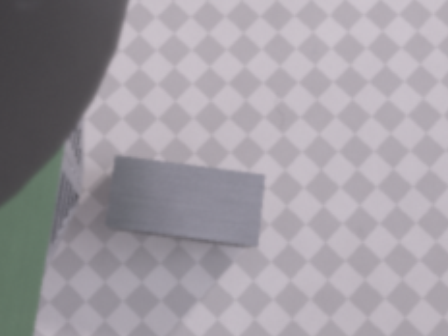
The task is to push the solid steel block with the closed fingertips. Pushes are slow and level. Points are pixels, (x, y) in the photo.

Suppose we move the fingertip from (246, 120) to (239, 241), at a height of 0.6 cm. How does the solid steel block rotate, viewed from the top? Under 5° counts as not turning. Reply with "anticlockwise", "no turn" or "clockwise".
clockwise

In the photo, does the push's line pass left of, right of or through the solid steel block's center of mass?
Right of it

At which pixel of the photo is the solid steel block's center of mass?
(183, 203)

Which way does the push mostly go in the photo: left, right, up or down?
down
